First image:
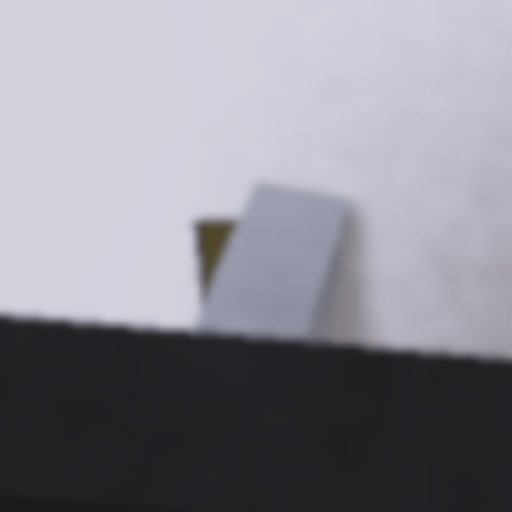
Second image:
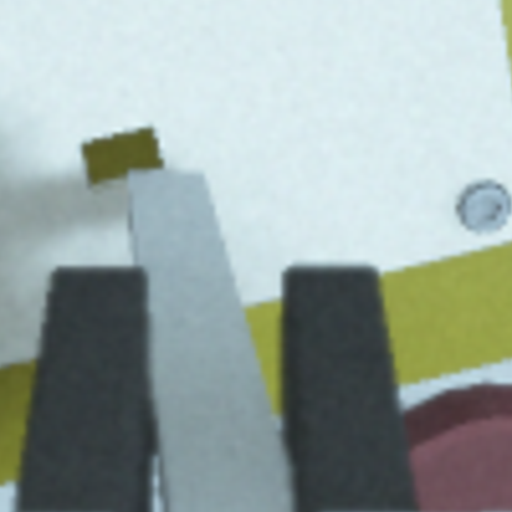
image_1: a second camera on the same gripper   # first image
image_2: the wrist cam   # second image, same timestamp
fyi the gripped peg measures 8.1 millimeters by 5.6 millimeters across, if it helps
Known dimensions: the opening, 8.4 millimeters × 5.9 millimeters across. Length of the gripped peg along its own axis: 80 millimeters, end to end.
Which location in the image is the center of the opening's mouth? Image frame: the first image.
[246, 282]

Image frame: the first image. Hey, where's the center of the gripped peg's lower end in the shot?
[293, 254]

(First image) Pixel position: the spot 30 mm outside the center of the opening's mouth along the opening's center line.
[196, 491]

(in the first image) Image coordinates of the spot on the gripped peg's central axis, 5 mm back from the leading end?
[281, 284]

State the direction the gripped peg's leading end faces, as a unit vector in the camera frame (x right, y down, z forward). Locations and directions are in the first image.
[0.17, -0.41, 0.90]

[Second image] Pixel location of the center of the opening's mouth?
[122, 159]

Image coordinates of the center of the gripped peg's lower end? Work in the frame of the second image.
[165, 196]

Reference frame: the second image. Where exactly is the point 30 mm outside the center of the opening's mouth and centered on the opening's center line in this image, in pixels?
[135, 263]

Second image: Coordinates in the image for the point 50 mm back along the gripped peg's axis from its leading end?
[202, 382]

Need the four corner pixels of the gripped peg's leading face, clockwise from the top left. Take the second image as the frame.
[126, 172], [203, 170], [204, 220], [128, 223]

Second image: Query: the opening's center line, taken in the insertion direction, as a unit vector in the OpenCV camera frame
[-0.11, -0.37, 0.92]

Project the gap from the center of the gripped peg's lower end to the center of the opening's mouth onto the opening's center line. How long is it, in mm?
5.3 mm

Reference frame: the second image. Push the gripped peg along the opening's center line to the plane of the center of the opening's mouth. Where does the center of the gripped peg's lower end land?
[162, 180]

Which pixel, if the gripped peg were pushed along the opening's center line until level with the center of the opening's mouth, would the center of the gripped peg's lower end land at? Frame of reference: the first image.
[299, 223]

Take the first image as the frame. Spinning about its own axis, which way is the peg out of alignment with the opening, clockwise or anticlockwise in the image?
It's out clockwise.

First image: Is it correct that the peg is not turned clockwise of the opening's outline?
No

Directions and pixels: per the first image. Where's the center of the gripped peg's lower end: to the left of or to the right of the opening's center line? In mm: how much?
right, 2.3 mm

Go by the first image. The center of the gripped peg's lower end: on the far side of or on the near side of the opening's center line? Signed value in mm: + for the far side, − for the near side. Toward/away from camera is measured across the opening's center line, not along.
-4.4

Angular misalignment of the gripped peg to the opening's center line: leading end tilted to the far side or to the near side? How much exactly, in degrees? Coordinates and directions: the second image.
far side, 3°

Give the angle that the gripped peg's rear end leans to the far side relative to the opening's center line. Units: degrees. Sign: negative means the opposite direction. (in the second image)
-3
